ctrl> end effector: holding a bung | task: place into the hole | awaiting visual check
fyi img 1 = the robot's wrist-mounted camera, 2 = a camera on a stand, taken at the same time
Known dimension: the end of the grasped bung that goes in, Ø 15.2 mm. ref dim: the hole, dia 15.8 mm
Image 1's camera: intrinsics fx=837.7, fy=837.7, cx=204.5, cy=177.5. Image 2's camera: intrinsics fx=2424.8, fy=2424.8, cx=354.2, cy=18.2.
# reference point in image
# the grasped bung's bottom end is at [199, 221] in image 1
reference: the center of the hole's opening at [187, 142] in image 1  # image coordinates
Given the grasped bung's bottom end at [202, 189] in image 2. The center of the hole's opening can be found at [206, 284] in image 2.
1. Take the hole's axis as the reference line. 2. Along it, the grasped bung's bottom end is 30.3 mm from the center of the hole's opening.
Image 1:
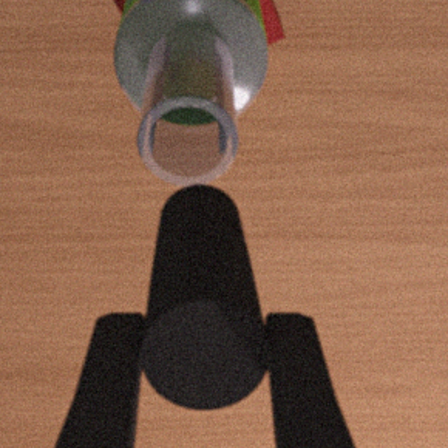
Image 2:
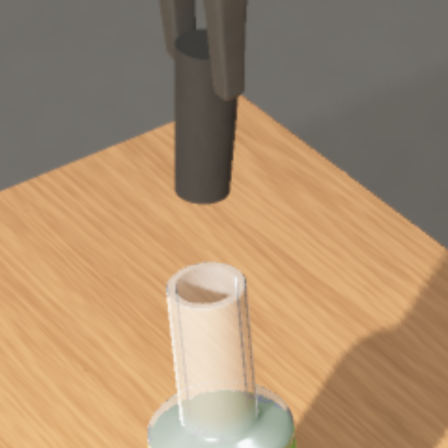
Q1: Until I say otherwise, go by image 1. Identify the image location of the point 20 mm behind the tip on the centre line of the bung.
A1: [202, 278]
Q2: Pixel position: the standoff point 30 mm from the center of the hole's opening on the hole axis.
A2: [184, 221]
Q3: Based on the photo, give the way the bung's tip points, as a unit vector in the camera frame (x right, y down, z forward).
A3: [-0.02, -0.37, 0.93]
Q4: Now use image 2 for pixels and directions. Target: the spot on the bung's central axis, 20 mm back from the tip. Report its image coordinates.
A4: [205, 119]
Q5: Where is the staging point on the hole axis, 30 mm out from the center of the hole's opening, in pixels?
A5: [196, 186]
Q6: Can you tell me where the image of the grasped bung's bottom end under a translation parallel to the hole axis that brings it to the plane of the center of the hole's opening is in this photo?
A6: [212, 289]
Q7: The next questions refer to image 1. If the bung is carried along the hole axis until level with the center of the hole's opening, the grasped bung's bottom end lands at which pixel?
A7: [200, 141]
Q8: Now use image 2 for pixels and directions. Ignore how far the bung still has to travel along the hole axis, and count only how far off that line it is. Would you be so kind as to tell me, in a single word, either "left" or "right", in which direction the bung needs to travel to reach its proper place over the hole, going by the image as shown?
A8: left
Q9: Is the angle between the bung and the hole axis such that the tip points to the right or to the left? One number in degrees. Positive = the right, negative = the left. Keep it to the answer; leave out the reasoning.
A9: -7
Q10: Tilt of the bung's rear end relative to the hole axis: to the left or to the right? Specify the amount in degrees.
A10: Right, 7 degrees
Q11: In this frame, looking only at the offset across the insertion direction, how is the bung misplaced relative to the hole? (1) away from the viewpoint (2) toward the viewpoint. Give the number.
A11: 2
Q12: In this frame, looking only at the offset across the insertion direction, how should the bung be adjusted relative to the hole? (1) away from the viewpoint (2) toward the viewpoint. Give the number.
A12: 1
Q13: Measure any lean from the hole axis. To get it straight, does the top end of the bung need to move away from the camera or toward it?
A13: Toward
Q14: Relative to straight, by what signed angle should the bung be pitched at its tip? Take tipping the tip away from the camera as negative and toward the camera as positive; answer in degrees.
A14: -2°
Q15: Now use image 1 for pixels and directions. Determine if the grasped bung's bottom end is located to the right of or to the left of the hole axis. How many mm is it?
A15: Right, 3 mm
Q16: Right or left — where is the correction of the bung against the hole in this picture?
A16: Left
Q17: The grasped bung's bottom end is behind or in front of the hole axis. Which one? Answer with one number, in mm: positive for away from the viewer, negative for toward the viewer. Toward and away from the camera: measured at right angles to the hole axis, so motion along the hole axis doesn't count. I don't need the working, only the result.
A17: 0
